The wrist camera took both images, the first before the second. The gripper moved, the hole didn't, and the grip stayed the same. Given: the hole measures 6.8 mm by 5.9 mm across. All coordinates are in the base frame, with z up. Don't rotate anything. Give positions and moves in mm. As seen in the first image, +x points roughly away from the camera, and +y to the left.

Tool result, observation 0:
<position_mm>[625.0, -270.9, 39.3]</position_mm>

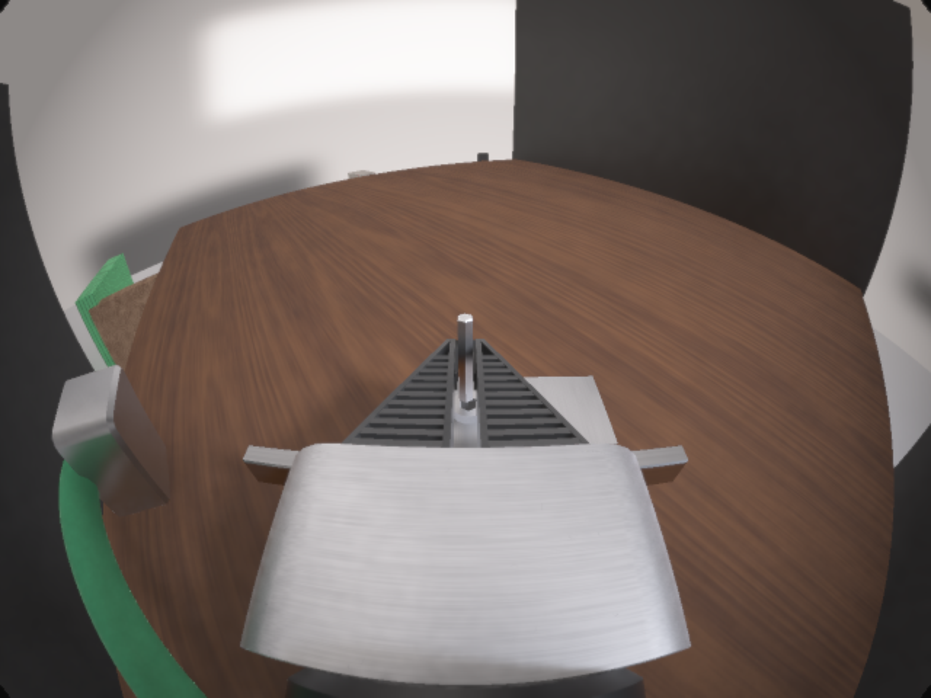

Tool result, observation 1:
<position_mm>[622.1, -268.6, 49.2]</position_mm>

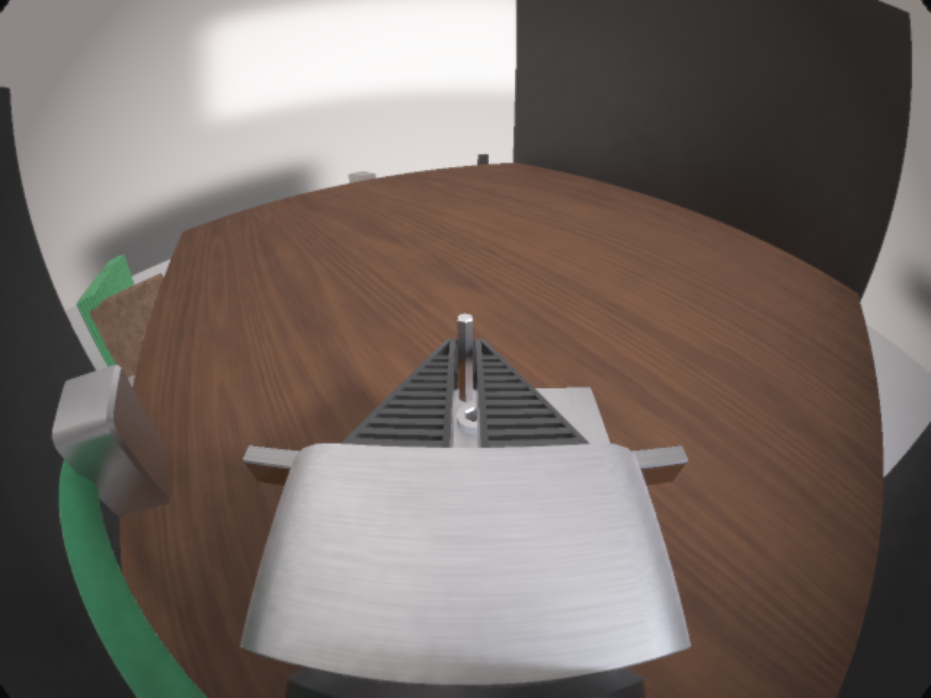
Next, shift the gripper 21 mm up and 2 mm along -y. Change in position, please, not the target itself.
[0.0, -2.0, 21.0]
